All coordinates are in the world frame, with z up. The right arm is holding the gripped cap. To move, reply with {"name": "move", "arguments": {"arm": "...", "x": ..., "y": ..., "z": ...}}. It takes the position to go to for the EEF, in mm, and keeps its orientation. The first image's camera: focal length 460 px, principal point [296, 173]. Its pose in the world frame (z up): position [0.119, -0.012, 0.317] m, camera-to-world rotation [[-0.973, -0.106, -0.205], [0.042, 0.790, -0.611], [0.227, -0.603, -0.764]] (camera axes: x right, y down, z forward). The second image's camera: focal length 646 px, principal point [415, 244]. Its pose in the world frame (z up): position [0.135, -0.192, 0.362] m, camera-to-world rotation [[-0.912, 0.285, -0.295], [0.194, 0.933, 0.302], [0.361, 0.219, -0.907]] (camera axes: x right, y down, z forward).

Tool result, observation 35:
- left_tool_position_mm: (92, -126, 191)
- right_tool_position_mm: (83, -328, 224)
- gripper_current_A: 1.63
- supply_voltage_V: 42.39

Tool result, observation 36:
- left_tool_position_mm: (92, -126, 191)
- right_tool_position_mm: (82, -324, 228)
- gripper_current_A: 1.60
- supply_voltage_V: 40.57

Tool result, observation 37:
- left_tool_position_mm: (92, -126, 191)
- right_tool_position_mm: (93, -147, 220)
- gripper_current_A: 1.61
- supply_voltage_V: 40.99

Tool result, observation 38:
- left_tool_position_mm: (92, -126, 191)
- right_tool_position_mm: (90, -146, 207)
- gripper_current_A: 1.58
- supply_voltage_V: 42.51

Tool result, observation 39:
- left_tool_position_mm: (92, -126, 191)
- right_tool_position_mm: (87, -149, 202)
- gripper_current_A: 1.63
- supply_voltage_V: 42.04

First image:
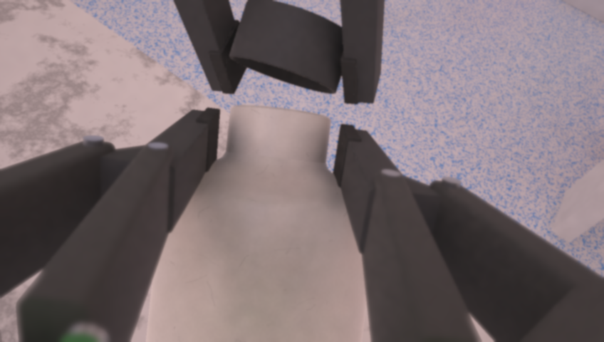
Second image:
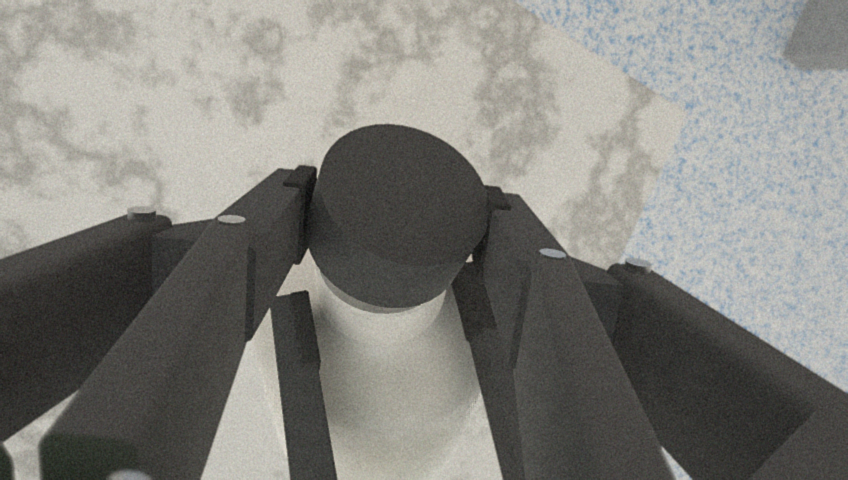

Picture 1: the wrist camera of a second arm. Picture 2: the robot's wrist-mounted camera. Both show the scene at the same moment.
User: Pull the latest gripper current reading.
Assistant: 1.63 A
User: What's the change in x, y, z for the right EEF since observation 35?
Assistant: (4, 179, -22)
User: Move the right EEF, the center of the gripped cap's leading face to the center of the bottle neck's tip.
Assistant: {"name": "move", "arguments": {"arm": "right", "x": 86, "y": -141, "z": 191}}
